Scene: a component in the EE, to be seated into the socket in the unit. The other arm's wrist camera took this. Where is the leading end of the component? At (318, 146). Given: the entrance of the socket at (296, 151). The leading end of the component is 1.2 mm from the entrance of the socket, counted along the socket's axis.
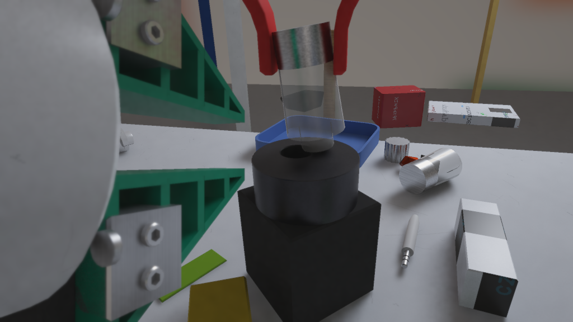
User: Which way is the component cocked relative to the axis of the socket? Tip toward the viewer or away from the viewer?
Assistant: toward
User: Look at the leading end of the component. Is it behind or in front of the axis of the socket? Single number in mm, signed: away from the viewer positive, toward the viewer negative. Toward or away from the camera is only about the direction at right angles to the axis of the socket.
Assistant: 2.7
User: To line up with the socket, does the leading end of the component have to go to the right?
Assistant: no
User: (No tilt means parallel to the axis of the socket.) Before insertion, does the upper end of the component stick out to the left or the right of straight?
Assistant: left
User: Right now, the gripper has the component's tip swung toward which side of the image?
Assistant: Right
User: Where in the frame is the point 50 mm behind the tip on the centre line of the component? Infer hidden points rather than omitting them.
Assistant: (302, 40)
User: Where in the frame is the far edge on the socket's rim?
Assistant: (296, 145)
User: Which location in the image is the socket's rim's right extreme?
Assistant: (313, 151)
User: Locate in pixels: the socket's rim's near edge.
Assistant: (296, 158)
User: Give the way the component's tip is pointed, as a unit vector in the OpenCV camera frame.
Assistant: [0.17, 0.91, 0.37]
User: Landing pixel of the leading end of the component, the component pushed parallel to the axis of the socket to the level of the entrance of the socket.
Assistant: (318, 148)
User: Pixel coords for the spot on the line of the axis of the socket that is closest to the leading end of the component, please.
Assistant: (296, 149)
